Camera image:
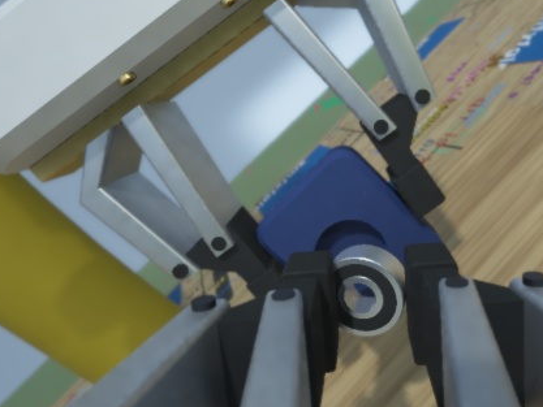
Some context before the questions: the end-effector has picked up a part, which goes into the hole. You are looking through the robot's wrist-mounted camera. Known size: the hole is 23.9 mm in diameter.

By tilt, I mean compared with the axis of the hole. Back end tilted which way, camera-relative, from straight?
Away from the camera.

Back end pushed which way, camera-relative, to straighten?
Toward the camera.

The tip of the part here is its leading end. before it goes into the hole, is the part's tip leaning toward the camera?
yes

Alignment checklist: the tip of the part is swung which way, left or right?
right

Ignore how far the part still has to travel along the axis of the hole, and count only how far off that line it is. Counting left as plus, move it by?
5.0 mm

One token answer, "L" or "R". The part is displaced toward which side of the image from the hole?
R

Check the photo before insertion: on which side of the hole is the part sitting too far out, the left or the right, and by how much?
The right, 5.0 mm
